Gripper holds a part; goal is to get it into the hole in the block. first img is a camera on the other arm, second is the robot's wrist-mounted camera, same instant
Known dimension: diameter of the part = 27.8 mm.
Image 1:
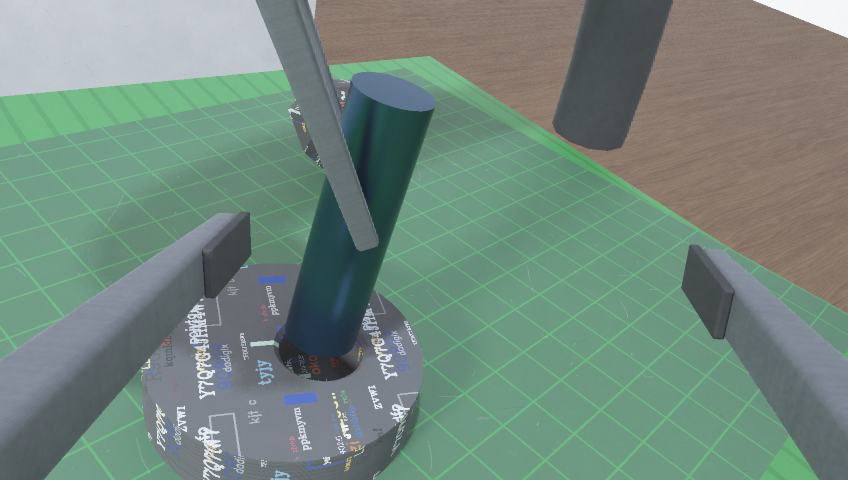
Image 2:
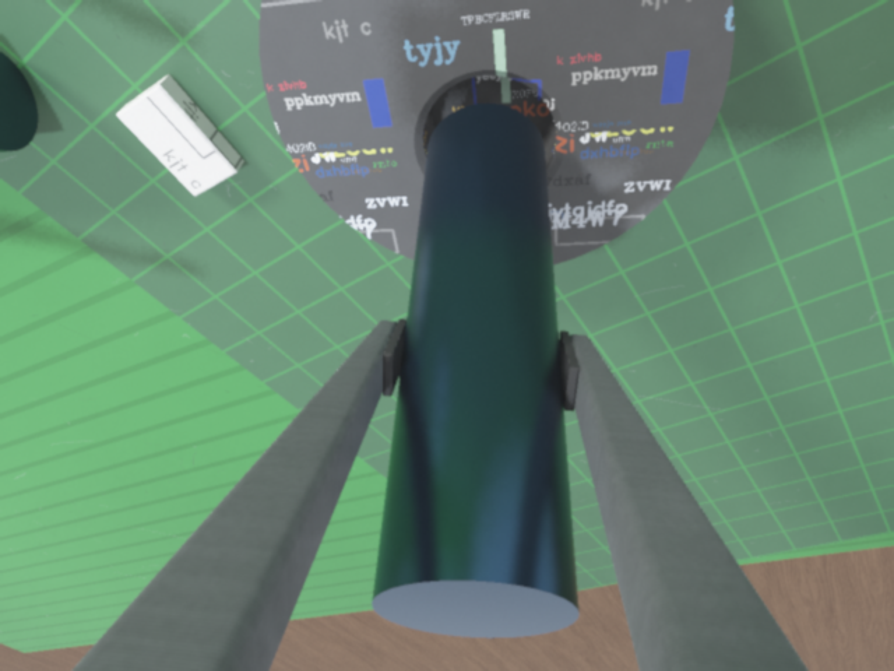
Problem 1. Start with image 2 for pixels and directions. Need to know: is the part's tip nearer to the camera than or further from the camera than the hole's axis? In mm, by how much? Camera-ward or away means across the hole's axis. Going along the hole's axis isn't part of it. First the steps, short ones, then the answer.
Image 2: tip at (485, 156), hole at (488, 146)
Image 1: tip at (320, 332), hole at (321, 346)
Let g be the gap along the axis, d the offset away from image 2's camera, and s the offset to the right in image 2
s ≈ -0.5 mm
In image 2 it looks 2.4 mm out along the axis: 0.47 g + 0.88 d = 2.4
In image 1 it looks 5.0 mm out along the axis: 0.72 g + 0.11 d + 0.68 s = 5.0
Solving: g = 7.6 mm, d = -1.3 mm
So: 1.3 mm nearer
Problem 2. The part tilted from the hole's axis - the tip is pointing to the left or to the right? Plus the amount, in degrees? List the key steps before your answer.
Tip at (485, 156)
50 mm back along its center line: (481, 318)
If it were straight, that would be at (474, 296)
The difference has a component of 8.6 px to the right
At about 5.45 px/mm, that's 8.6 / 5.45 = 1.6 mm
Its tail end leans asin(1.6 / 50) = 2° that way, so its tip points to the left
So: 2° left
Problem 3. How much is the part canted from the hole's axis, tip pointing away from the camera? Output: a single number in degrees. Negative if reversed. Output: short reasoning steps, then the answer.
Tip at (485, 156)
50 mm back along its center line: (481, 318)
If it were straight, that would be at (474, 296)
The difference has a component of 23.3 px further from the camera
At about 4.03 px/mm, that's 23.3 / 4.03 = 5.8 mm
Its tail end leans asin(5.8 / 50) = 7° that way, so its tip points nearer to the camera
So: -7
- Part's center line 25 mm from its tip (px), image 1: (336, 282)
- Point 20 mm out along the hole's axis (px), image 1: (327, 307)
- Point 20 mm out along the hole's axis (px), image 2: (485, 189)
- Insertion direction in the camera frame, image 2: [0.08, -0.71, 0.70]
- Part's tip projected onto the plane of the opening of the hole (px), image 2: (487, 141)
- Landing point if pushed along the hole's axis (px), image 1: (318, 347)
